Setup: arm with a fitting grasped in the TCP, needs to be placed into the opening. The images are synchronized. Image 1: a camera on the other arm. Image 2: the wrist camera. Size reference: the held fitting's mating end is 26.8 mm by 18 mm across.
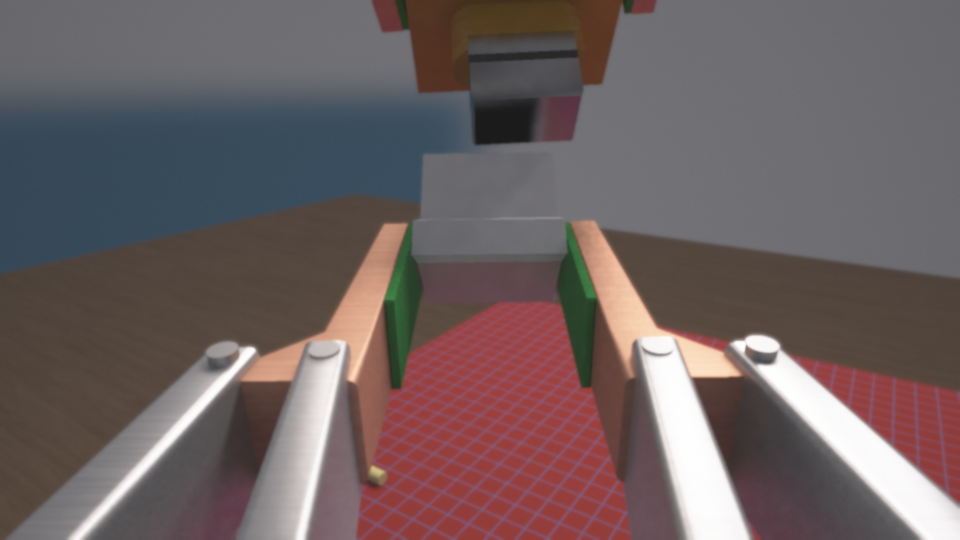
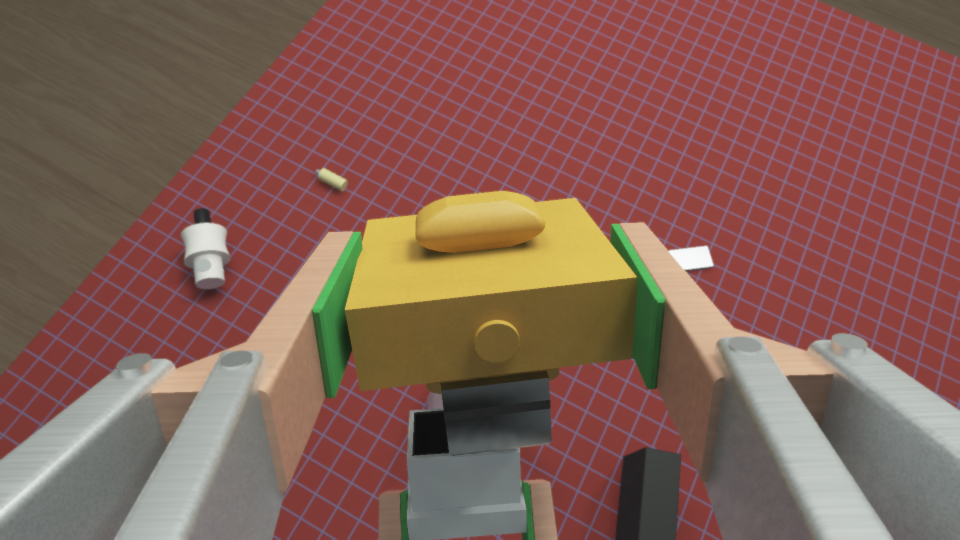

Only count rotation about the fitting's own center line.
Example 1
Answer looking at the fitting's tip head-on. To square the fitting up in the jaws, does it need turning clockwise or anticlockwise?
Anticlockwise
